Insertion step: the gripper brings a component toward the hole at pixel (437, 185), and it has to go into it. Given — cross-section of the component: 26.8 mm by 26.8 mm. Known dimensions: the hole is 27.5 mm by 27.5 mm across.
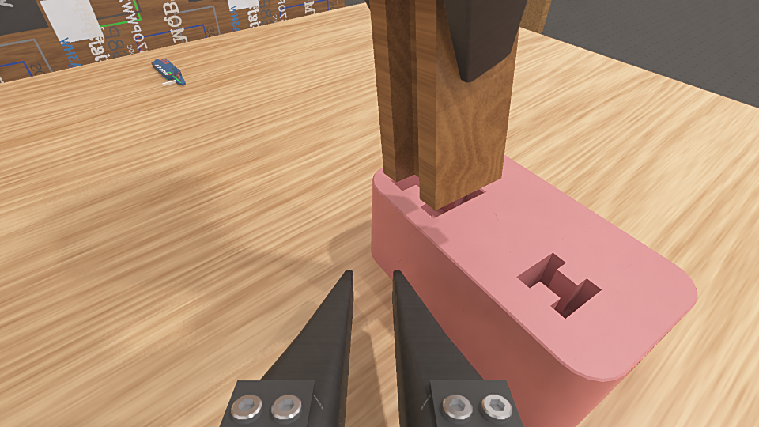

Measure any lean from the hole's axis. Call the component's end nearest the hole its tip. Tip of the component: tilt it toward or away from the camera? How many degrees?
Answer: Away, 5°

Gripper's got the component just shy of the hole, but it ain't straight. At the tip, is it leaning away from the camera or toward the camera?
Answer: Toward

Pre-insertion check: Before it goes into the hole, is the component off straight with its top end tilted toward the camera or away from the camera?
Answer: Its top end is tilted 5° away from the camera.

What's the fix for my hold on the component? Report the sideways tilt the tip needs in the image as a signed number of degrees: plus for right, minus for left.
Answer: -7°

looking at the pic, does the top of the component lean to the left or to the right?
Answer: left

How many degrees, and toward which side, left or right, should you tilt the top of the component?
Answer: 7 degrees, right

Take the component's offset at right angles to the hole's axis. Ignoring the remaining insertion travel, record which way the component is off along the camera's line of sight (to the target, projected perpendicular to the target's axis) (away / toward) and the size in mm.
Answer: Toward, 27.0 mm

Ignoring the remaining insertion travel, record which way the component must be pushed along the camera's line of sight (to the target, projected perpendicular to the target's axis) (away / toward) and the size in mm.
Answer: Away, 27.0 mm
